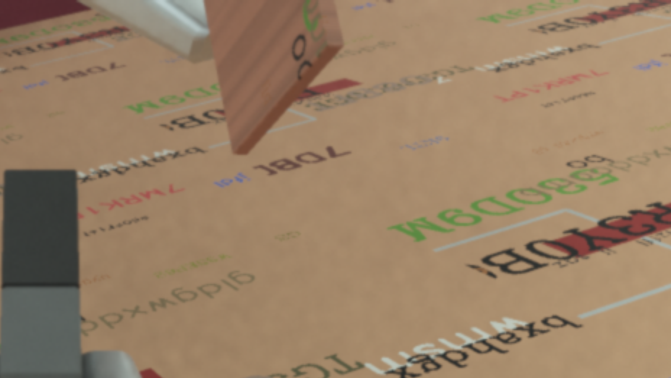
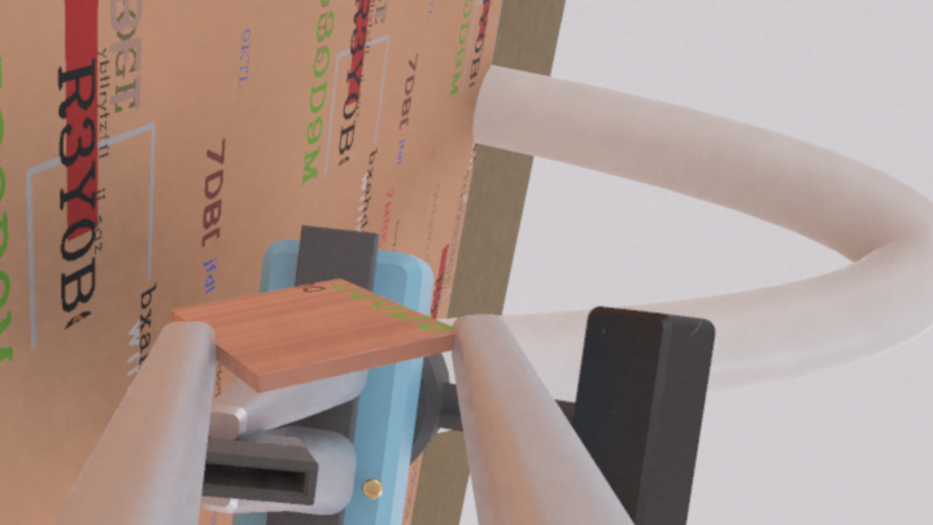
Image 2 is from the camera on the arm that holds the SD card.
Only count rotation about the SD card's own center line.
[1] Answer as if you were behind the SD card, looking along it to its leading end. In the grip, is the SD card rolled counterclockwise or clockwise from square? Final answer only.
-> Counterclockwise

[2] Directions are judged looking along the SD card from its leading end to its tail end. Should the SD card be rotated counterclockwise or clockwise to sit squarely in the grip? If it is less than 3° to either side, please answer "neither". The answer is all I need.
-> Counterclockwise

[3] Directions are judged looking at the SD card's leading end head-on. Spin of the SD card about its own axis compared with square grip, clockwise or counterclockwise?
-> Clockwise

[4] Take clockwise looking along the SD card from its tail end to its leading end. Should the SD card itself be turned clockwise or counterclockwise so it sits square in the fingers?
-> Clockwise
